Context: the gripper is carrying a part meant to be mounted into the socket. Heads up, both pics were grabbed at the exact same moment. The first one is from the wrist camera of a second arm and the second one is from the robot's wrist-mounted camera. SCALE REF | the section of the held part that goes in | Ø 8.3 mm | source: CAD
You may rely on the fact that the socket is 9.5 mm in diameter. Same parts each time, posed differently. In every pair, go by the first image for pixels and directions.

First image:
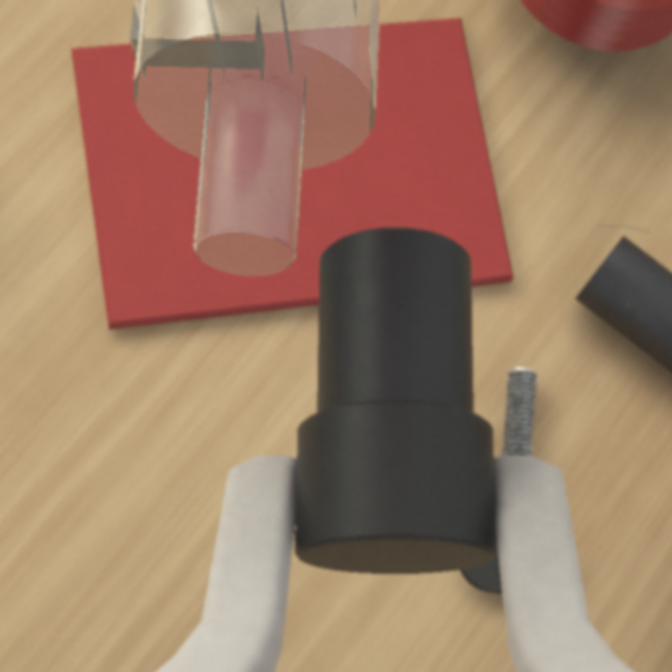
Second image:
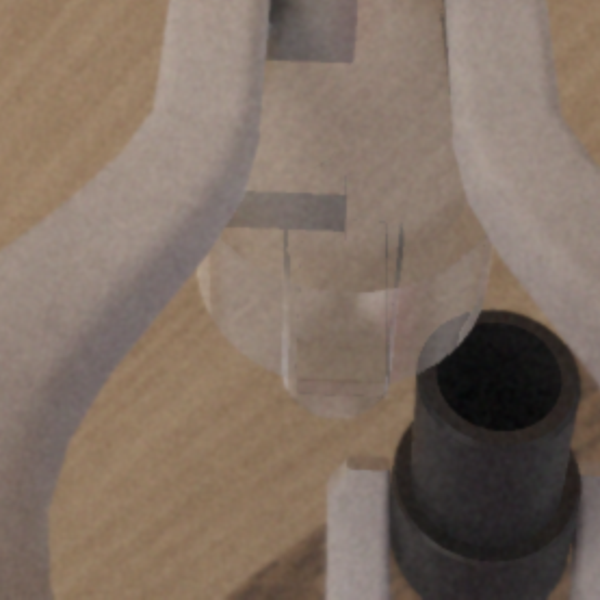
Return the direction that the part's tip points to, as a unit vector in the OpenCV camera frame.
[-0.03, 0.97, -0.25]

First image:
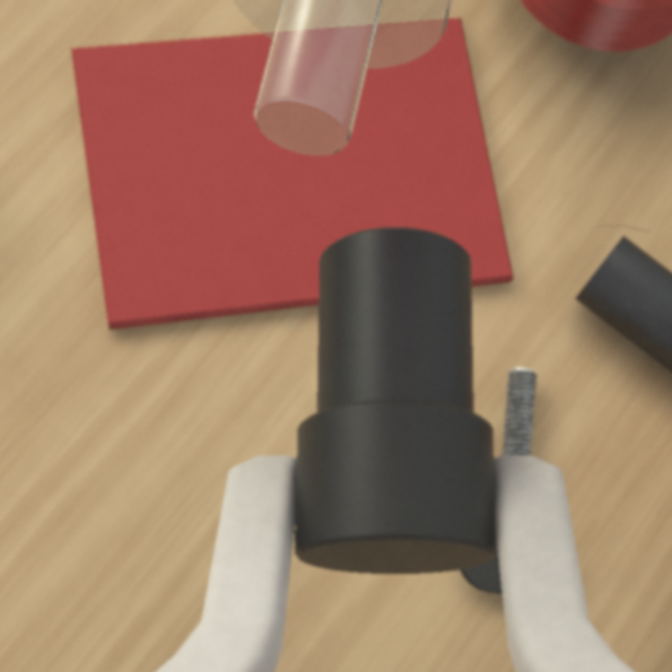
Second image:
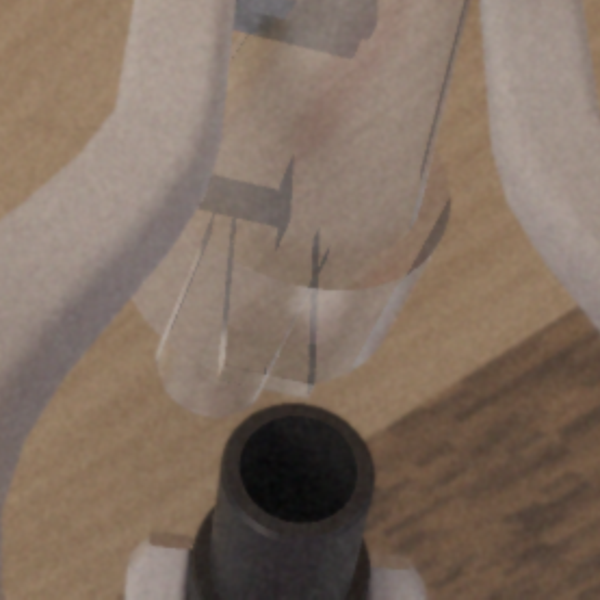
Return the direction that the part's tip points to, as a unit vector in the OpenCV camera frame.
[-0.19, 0.95, -0.25]

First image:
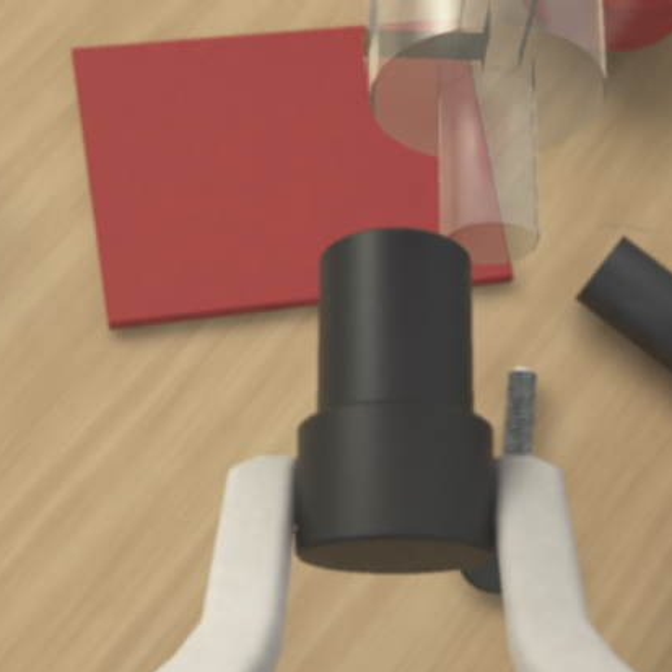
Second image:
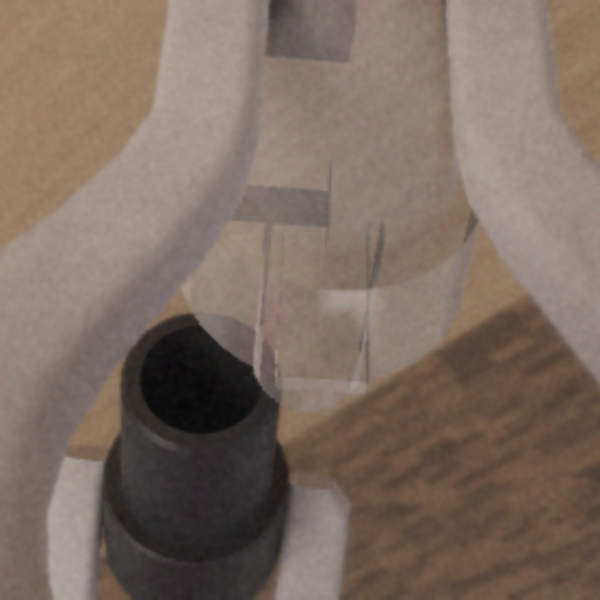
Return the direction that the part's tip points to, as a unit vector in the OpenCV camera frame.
[0.00, 0.97, -0.24]

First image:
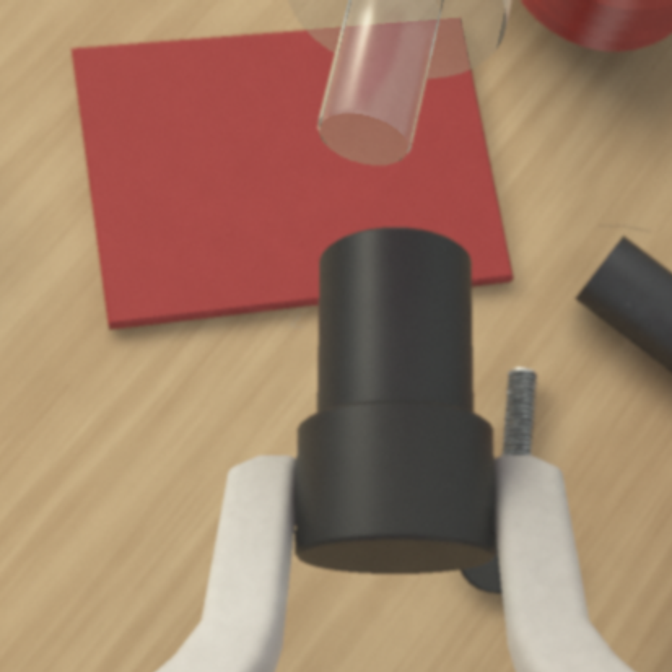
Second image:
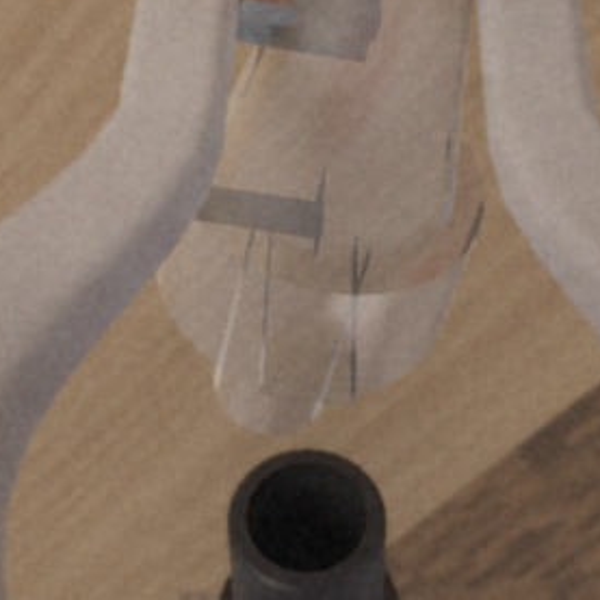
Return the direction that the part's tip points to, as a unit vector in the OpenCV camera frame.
[-0.20, 0.95, -0.24]
